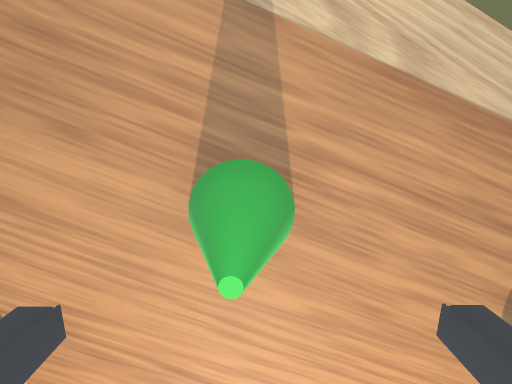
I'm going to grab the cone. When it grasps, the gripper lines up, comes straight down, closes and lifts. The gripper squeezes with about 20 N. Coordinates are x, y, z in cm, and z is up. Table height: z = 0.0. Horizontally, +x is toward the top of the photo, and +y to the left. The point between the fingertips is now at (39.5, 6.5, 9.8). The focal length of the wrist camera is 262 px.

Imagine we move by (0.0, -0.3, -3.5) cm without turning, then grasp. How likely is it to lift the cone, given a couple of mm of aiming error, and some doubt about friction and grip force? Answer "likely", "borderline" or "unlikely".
likely

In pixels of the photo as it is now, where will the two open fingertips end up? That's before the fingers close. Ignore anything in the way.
(130, 262) and (388, 261)

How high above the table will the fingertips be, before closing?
6.3 cm
